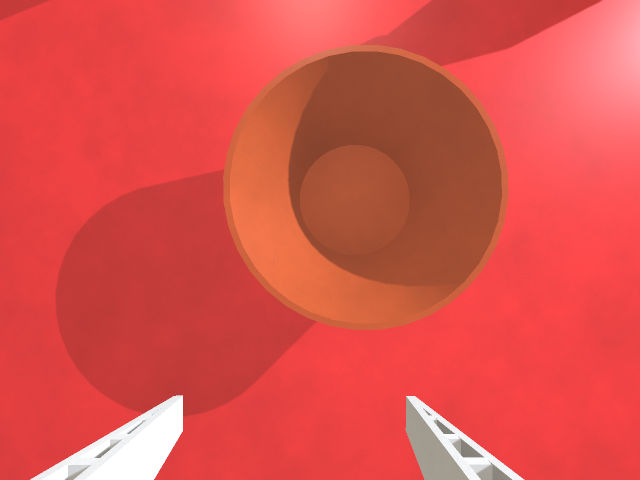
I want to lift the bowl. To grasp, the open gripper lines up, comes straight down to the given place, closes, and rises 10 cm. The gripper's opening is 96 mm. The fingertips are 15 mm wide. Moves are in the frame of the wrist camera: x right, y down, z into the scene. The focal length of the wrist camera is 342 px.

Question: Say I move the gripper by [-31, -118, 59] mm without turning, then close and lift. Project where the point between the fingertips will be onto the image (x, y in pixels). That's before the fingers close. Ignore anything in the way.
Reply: [250, 167]

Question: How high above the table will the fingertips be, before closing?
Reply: 36 mm

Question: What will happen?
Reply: It swings in the fingers, since they grip too far from its center of mass.
